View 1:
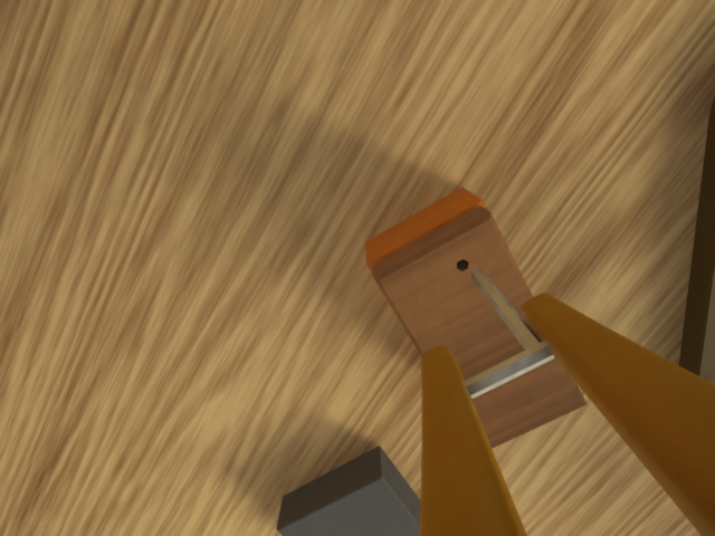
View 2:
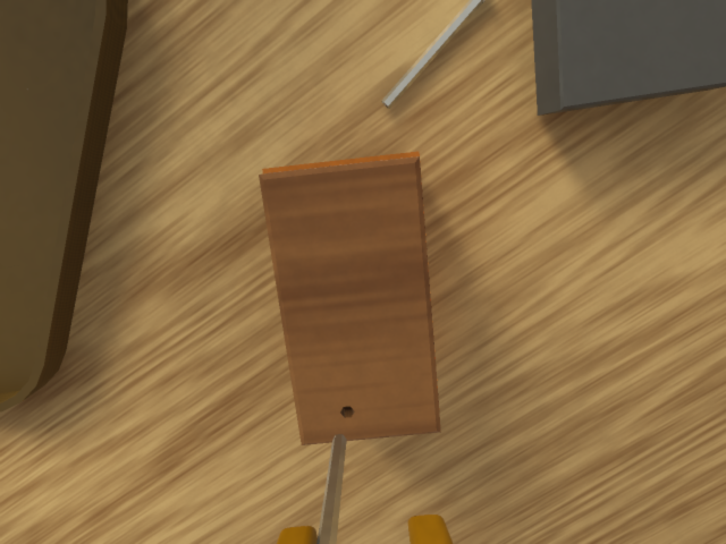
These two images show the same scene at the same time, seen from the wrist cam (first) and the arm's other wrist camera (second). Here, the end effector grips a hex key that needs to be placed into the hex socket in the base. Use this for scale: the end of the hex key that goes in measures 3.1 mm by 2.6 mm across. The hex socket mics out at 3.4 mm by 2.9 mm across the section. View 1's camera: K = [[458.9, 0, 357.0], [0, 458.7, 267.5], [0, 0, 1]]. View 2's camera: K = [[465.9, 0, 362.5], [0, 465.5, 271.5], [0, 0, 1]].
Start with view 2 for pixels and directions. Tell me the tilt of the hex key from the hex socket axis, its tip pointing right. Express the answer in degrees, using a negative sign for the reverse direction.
1.1

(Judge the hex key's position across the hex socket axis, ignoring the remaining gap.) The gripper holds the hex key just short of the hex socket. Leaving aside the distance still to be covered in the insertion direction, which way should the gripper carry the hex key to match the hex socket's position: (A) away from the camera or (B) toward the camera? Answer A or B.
B

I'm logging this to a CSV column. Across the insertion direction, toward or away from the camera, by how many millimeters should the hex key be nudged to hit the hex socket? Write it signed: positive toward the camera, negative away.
1

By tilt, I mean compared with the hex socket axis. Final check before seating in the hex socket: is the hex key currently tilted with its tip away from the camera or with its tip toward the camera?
It is tilted with its tip 2.0° away from the camera.

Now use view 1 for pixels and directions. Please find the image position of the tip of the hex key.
(476, 274)

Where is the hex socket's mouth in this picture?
(462, 265)

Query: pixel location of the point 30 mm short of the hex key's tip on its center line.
(524, 334)

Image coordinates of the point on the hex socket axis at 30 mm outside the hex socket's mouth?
(496, 312)

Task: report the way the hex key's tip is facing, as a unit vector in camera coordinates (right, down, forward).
[-0.03, -0.33, 0.94]

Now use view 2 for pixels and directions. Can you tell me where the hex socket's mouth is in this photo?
(347, 412)

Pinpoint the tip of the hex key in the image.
(339, 439)

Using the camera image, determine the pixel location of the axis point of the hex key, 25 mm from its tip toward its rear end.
(328, 525)

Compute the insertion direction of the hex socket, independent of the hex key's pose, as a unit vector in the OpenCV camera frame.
[0.00, -0.24, 0.97]

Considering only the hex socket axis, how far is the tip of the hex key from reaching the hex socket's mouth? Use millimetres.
10 mm

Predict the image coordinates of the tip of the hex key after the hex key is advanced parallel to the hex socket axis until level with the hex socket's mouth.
(341, 414)

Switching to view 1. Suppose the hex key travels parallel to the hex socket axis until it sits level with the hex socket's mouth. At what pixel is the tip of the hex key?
(466, 261)

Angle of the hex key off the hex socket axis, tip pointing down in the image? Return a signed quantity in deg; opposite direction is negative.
-1.5
